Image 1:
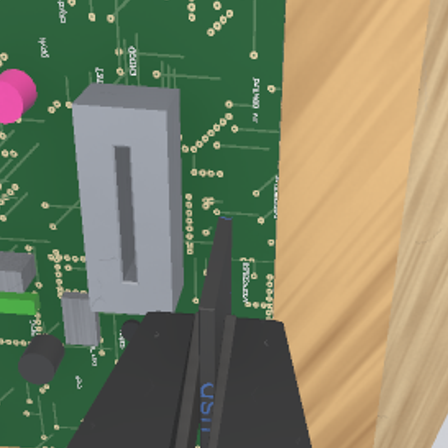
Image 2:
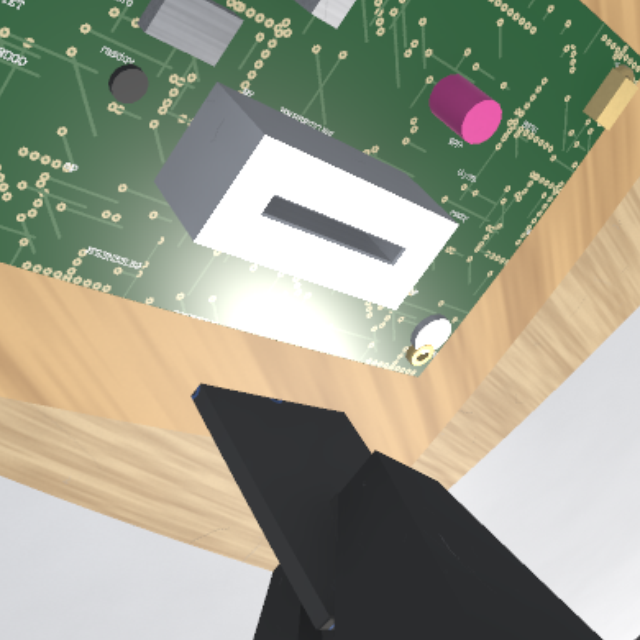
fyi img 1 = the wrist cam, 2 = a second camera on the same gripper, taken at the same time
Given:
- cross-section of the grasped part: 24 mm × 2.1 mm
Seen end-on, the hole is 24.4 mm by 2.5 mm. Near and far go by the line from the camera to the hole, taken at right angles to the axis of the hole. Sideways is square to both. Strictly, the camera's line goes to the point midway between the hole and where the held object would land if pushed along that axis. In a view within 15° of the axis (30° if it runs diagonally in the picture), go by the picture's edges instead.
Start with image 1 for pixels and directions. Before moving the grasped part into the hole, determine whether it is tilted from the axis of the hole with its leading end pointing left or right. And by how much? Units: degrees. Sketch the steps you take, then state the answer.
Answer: Leading end at (225, 286)
30 mm back along its center line: (208, 381)
If it were straight, that would be at (201, 383)
The difference has a component of 6.1 px right
At about 7.35 px/mm, that's 6.1 / 7.35 = 0.8 mm
Its back end leans asin(0.8 / 30) = 2° that way, so its leading end points left
=> 2 degrees left
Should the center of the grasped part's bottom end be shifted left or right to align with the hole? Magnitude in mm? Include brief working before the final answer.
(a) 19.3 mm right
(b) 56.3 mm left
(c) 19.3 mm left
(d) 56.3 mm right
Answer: Leading end at (225, 286), hole at (125, 218)
Gap along the axis ≈ 13.0 mm
Pushed straight in, it lands at (233, 254)
Its miss has a component of 113.3 px right
Scale that way ≈ 5.87 px/mm
Offset = 113.3 / 5.87 = 19.3 mm
=> c
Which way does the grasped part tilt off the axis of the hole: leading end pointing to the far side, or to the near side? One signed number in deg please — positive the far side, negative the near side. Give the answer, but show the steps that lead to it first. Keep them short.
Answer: Leading end at (225, 286)
30 mm back along its center line: (208, 381)
If it were straight, that would be at (201, 383)
The difference has a component of 4.0 px to the near side
At about 6.18 px/mm, that's 4.0 / 6.18 = 0.6 mm
Its back end leans asin(0.6 / 30) = 1° that way, so its leading end points to the far side
=> +1
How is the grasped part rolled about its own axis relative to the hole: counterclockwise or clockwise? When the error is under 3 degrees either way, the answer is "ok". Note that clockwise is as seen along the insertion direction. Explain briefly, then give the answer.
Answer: Across its leading end, its midline runs from (218, 286) to (231, 287)
Matched to the hole, that would run from (218, 286) to (231, 287)
So it's rolled about 0°
=> ok
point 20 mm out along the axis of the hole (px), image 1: (99, 266)
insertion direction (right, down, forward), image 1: [0.03, -0.58, 0.82]
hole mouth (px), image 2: (338, 232)
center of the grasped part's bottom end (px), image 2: (271, 404)
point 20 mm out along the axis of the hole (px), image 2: (423, 331)
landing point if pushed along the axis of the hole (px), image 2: (228, 336)
